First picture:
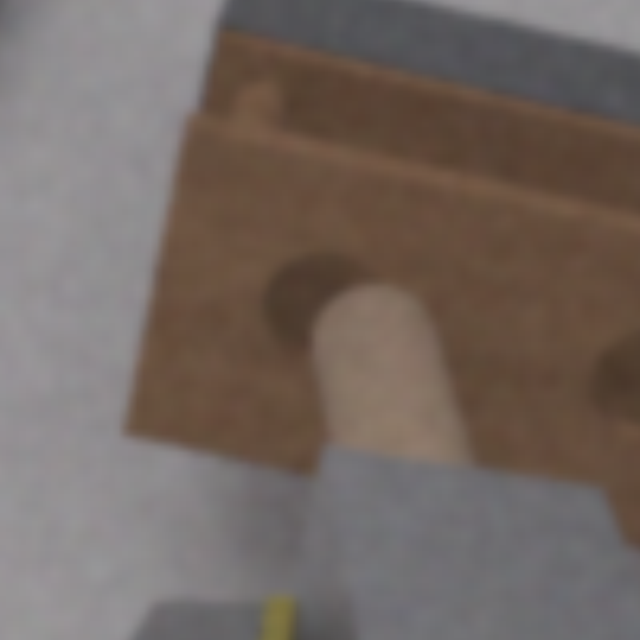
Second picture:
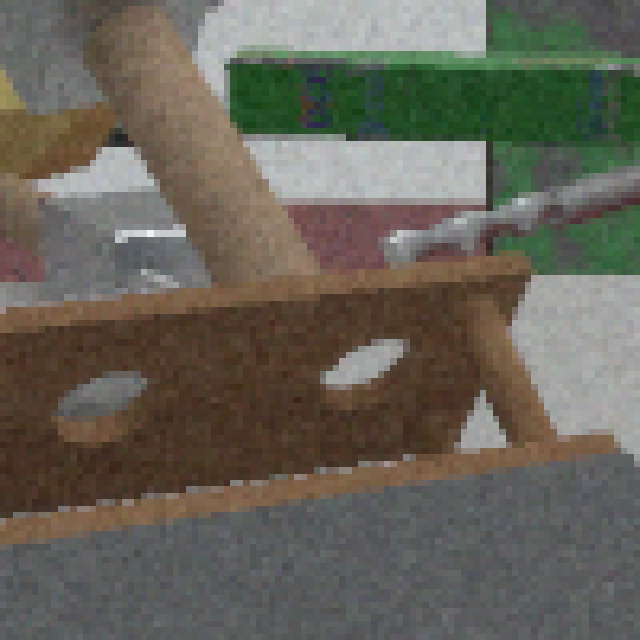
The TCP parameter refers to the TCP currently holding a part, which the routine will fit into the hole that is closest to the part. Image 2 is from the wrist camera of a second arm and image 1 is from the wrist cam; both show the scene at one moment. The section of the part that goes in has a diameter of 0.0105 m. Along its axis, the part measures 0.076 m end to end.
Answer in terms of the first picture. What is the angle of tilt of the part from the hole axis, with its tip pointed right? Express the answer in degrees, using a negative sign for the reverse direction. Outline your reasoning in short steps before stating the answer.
Tip at (373, 335)
50 mm back along its center line: (441, 628)
If it were straight, that would be at (332, 632)
The difference has a component of 107.1 px right
At about 14.86 px/mm, that's 107.1 / 14.86 = 7.2 mm
Its tail end leans asin(7.2 / 50) = 8° that way, so its tip points left
So: -8

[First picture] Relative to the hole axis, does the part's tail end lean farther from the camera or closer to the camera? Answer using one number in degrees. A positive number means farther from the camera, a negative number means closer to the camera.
-1

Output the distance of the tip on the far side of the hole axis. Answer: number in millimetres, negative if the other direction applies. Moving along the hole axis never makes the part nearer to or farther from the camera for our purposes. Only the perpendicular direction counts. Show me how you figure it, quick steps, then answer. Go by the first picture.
The first picture: tip at (373, 335), hole at (326, 310)
The second picture: tip at (316, 358), hole at (359, 352)
Let g be the gap along the axis, d the offset away from the first picture's camera, and s the offset to the right in the first picture
s ≈ 4.3 mm
In the first picture it looks 1.4 mm out along the axis: 0.4 g + 0.92 d - 0.02 s = 1.4
In the second picture it looks 1.3 mm out along the axis: 0.84 g - 0.45 d + 0.3 s = 1.3
Solving: g = 0.7 mm, d = 1.3 mm
So: 1.3

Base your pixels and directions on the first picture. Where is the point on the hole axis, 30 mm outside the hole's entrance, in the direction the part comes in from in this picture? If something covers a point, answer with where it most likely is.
(297, 467)

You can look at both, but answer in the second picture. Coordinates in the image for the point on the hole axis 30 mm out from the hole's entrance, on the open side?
(261, 136)

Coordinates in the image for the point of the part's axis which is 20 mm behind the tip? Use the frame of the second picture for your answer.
(228, 211)

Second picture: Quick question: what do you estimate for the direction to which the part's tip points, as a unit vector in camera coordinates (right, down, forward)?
[0.50, 0.83, -0.24]

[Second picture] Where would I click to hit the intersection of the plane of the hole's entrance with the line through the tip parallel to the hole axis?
(319, 363)

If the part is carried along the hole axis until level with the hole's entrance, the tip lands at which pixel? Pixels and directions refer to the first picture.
(373, 332)

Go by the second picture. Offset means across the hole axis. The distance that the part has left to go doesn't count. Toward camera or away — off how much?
1.2 mm toward the camera.
